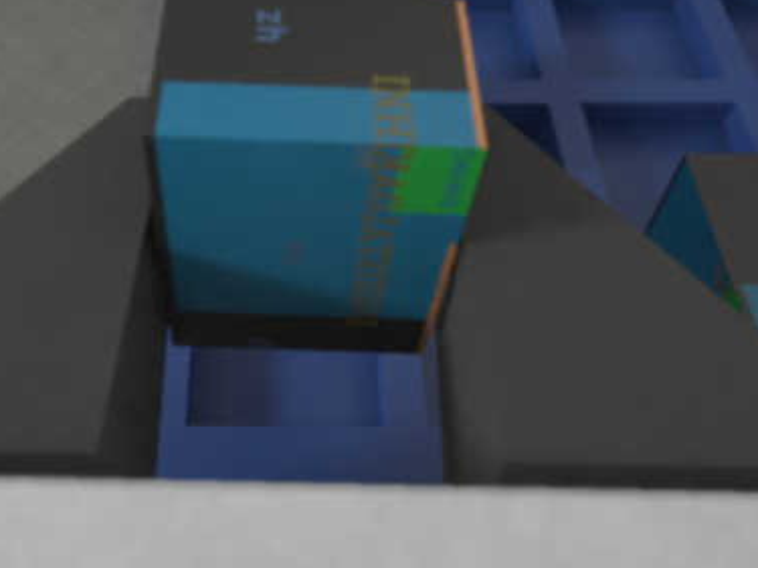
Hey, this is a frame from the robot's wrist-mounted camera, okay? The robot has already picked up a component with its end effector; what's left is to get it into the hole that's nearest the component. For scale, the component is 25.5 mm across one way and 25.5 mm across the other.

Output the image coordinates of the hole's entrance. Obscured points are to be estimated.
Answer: (285, 337)
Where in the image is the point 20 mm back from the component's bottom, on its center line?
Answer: (308, 124)
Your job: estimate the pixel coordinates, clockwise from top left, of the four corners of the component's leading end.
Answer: (193, 154), (407, 162), (423, 355), (172, 346)
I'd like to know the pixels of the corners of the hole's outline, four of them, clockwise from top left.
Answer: (197, 258), (374, 258), (386, 426), (184, 426)
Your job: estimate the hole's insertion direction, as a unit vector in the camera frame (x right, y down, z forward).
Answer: [0.01, 0.63, 0.78]
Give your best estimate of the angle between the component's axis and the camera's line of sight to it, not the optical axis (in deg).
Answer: 34.7
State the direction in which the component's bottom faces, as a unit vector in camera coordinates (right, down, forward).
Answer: [-0.02, 0.63, 0.78]
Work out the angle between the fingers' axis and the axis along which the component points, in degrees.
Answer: 90.1
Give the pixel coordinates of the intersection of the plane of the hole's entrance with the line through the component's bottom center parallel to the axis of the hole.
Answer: (298, 377)
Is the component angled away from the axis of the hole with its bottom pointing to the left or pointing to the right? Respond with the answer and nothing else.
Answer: left
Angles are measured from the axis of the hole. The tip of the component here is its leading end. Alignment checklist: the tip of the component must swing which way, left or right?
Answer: right
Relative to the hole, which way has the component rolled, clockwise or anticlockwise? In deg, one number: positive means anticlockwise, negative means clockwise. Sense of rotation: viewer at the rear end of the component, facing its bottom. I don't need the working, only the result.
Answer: -1.3
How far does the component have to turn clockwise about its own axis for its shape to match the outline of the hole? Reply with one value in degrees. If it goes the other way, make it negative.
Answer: -1.3
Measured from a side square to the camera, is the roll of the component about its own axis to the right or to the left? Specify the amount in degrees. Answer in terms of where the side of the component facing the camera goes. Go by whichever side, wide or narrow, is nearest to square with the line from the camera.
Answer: 2.6° right
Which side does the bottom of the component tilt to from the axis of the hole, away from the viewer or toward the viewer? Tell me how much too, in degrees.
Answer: 0.1° toward
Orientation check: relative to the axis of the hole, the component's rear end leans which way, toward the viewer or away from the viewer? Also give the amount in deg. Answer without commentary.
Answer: 0.1° away
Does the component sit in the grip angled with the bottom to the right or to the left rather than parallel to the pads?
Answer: left
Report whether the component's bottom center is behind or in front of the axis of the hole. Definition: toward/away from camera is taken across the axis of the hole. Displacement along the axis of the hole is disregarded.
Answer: in front
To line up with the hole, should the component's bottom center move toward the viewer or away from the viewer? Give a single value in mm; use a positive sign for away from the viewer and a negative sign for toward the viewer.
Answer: 6
